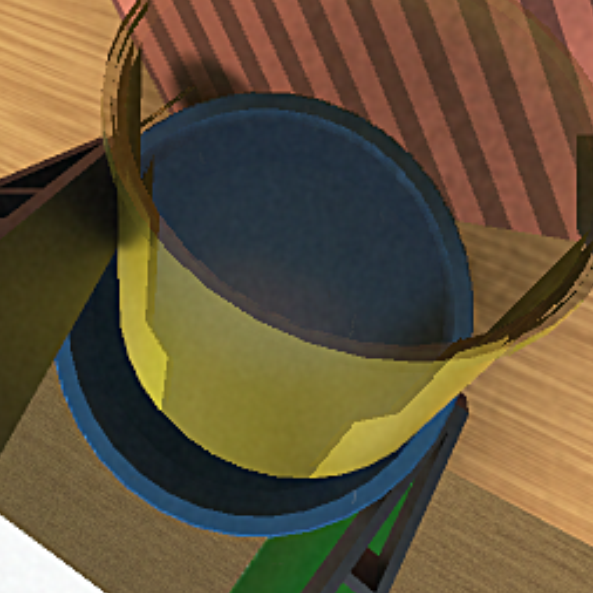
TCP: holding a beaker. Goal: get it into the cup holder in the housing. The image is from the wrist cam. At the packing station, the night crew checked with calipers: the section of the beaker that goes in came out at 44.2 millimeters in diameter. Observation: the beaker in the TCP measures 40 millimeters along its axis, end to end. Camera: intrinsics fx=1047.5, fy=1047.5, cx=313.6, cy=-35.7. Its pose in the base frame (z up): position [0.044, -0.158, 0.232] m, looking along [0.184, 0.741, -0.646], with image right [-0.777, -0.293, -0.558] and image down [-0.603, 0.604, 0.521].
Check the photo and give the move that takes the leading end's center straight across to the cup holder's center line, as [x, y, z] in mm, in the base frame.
[3.4, 2.0, 3.5]
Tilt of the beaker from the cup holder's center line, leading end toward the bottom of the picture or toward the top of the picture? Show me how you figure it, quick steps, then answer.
Leading end at (291, 301)
30 mm back along its center line: (347, 166)
If it were straight, that would be at (277, 315)
The difference has a component of 150.0 px toward the top of the picture
At about 9.65 px/mm, that's 150.0 / 9.65 = 15.5 mm
Its back end leans asin(15.5 / 30) = 31° that way, so its leading end points toward the bottom of the picture
Answer: Down
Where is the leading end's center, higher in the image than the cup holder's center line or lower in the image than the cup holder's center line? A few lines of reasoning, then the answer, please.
Leading end at (291, 301), cup holder at (260, 302)
Gap along the axis ≈ 17.4 mm
Pushed straight in, it lands at (296, 296)
Its miss has a component of 6.9 px toward the top of the picture
Scale that way ≈ 7.17 px/mm
Offset = 6.9 / 7.17 = 1.0 mm
Answer: Higher
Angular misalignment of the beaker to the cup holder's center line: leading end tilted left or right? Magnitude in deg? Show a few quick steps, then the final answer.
Leading end at (291, 301)
30 mm back along its center line: (347, 166)
If it were straight, that would be at (277, 315)
The difference has a component of 68.5 px right
At about 9.34 px/mm, that's 68.5 / 9.34 = 7.3 mm
Its back end leans asin(7.3 / 30) = 14° that way, so its leading end points left
Answer: Left, 14°
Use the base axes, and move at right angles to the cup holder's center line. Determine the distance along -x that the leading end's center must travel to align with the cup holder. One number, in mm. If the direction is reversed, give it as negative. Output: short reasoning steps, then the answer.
Move right ≈ -5.2 mm, along [-0.78, -0.31, -0.55]
Move toward the bottom of the picture ≈ 1.0 mm, along [-0.63, 0.39, 0.67]
x: -5.2 × -0.78 + 1.0 × -0.63 = 3.4 mm
Answer: -3.4
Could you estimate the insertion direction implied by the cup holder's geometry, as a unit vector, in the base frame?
[0.00, 0.87, -0.50]
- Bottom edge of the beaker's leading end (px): (313, 477)
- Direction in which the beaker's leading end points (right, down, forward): [-0.22, 0.72, 0.66]
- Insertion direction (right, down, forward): [0.03, 0.26, 0.96]
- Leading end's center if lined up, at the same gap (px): (251, 309)
